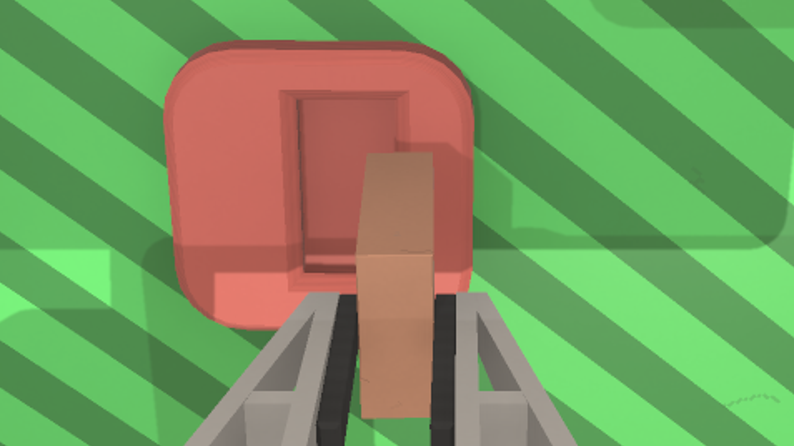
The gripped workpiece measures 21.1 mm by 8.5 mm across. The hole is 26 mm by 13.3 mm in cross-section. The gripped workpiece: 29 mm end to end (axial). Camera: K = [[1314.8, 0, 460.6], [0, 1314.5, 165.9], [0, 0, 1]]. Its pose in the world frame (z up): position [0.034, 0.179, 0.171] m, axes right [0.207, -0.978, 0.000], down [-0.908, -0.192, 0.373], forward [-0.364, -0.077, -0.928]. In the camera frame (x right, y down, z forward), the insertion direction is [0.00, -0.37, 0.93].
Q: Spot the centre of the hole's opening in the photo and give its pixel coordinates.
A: (347, 194)
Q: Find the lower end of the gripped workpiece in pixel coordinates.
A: (401, 226)
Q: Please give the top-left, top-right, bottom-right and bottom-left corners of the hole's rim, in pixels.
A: (294, 104), (394, 105), (396, 280), (301, 279)
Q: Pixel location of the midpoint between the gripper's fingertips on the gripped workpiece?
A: (398, 309)
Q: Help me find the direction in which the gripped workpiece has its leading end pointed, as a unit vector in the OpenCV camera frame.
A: [-0.02, -0.40, 0.92]
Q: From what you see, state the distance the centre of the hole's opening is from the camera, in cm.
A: 18.0 cm
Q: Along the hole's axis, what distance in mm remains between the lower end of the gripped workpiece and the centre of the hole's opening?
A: 7 mm
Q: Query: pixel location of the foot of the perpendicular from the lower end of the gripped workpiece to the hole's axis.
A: (342, 216)
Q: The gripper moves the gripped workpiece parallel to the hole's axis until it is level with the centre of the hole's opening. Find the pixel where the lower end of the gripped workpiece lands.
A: (403, 203)
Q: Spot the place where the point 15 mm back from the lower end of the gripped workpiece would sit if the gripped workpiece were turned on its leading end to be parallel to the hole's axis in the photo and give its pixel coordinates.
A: (396, 277)
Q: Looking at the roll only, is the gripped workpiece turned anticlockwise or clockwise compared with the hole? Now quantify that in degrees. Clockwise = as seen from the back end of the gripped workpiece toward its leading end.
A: 0 degrees
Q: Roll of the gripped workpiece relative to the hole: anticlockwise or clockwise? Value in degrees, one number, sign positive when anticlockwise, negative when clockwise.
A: 0
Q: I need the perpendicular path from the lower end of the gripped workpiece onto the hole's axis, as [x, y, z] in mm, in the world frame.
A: [-0.3, 7.8, 0.0]
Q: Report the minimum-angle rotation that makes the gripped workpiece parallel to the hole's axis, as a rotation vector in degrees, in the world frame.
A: [-2, 2, 0]
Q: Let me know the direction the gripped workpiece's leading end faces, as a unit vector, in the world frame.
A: [0.03, 0.03, -1.00]
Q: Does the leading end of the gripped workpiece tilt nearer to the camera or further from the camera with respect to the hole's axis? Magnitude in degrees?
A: nearer, 2 degrees
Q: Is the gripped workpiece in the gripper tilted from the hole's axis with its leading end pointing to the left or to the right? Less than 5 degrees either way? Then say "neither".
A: neither
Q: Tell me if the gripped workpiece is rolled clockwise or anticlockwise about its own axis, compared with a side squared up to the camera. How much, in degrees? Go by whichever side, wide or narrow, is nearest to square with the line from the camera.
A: anticlockwise, 3 degrees
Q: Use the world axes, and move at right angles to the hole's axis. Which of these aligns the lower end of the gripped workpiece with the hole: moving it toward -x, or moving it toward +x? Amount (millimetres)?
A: 0 mm
